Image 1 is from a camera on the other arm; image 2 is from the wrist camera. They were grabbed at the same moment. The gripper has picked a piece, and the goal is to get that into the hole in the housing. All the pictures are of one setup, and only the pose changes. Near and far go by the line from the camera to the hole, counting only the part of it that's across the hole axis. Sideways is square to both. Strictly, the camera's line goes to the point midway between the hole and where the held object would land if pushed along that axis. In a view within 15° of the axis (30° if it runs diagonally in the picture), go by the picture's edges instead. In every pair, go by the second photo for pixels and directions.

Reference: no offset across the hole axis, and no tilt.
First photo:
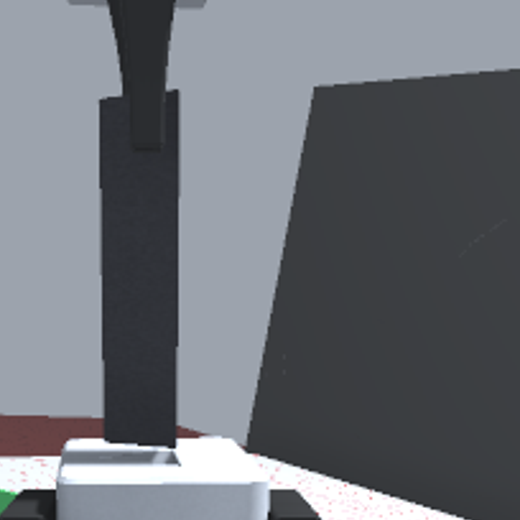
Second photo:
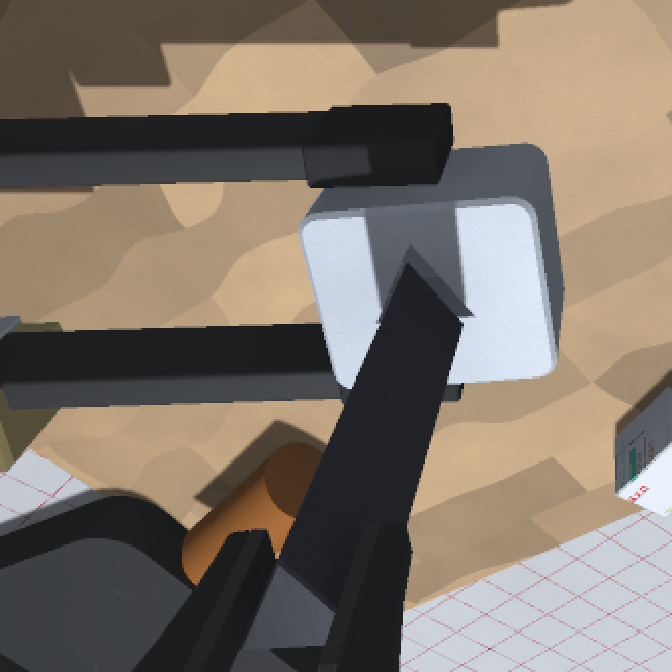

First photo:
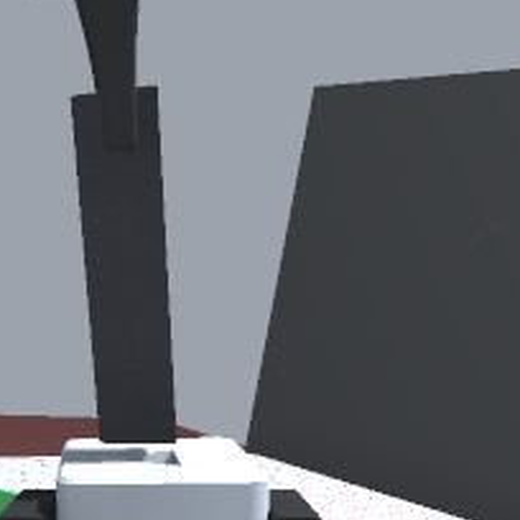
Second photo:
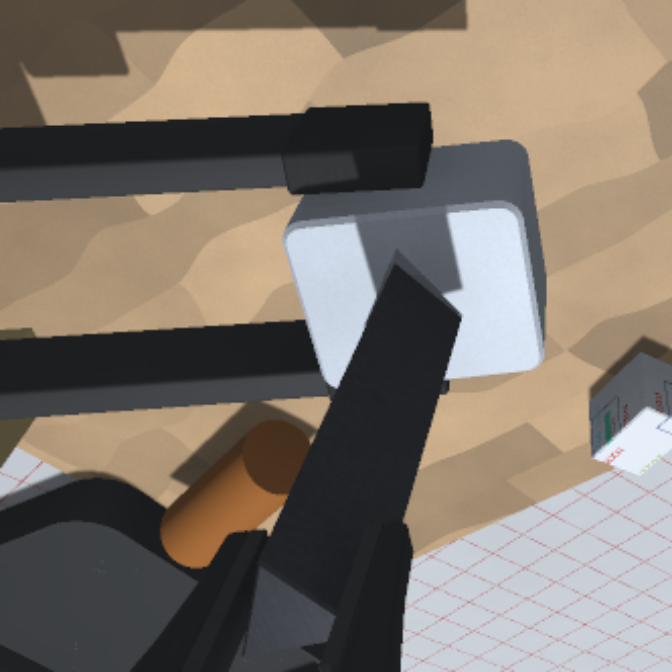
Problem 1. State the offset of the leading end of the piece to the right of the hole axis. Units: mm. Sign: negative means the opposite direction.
+1.1
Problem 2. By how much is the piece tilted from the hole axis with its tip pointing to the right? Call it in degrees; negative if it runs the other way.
+4

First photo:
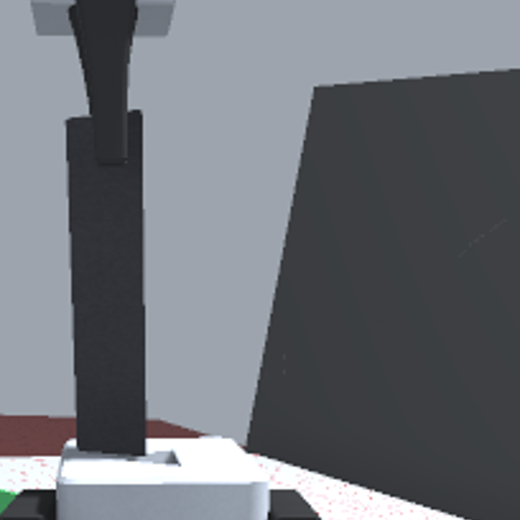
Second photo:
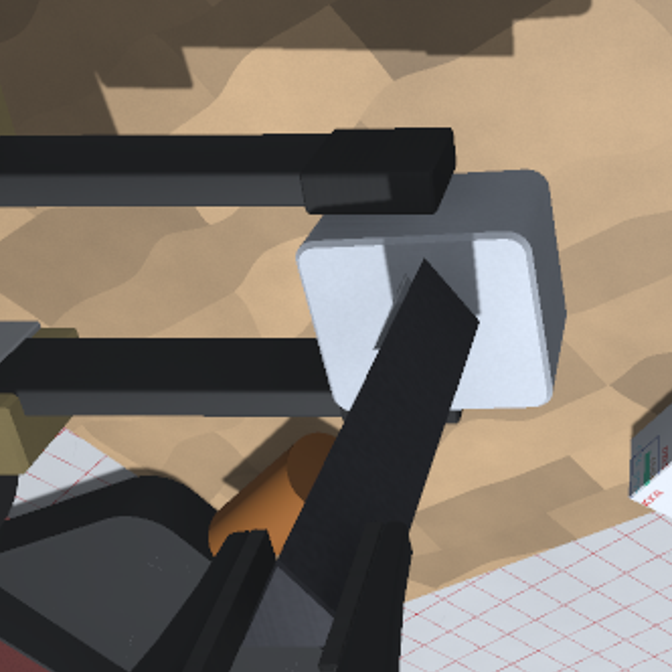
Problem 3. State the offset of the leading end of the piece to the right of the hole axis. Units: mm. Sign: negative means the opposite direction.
+1.1
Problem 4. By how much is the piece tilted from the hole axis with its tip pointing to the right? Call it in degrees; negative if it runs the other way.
0

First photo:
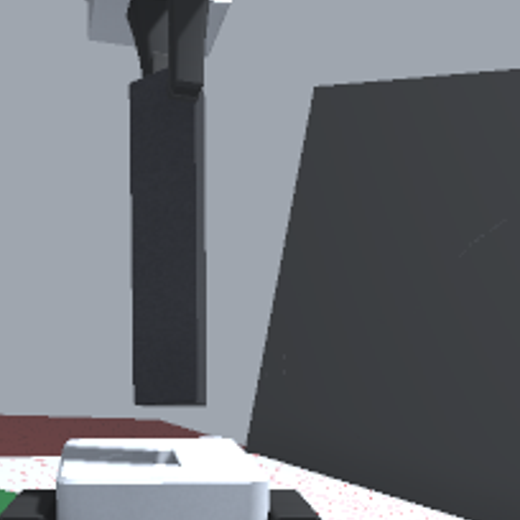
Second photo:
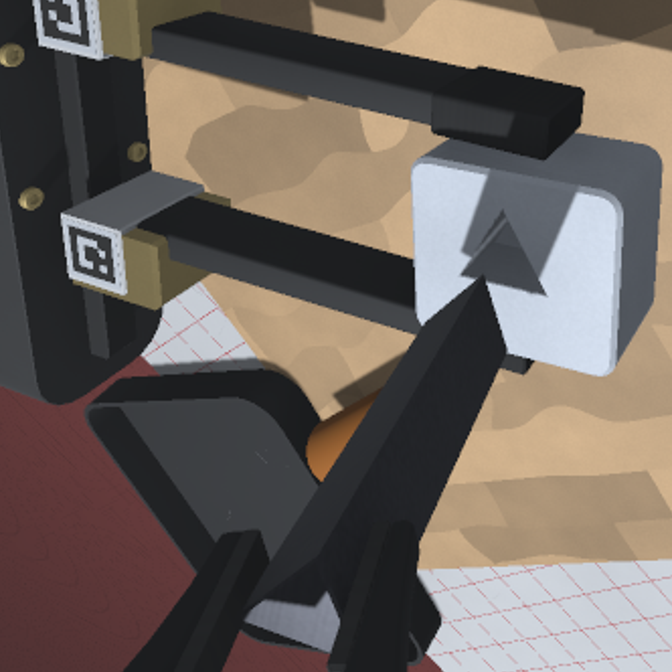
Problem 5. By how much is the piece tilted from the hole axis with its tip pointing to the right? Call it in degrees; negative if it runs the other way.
-9

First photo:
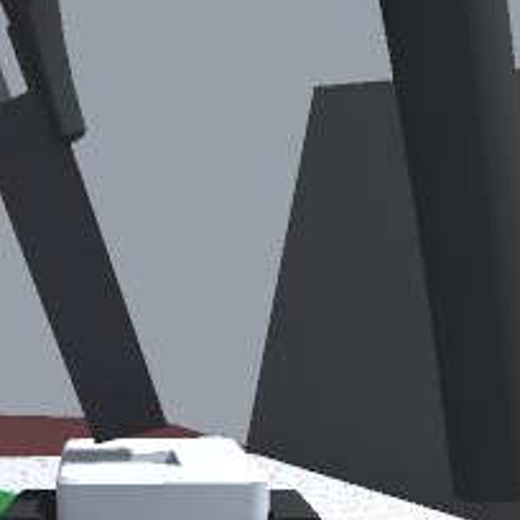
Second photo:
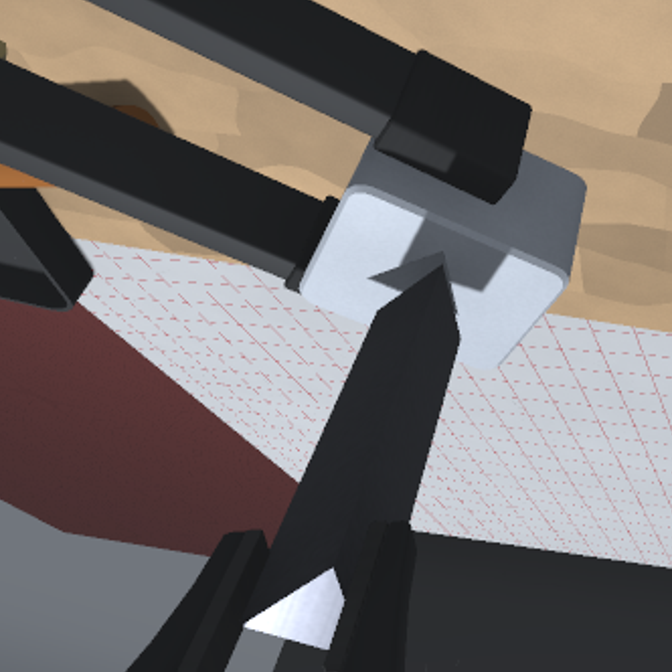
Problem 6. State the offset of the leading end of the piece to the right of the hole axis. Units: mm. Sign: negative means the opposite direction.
+2.0

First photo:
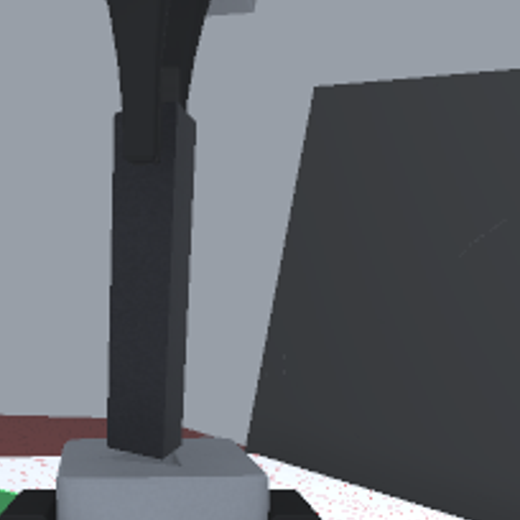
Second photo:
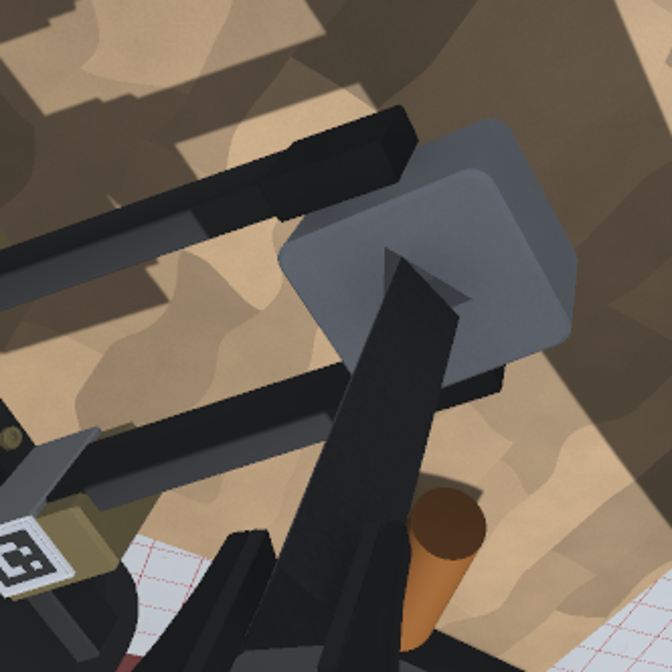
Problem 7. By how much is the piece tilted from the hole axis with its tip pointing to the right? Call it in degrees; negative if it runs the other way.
-2
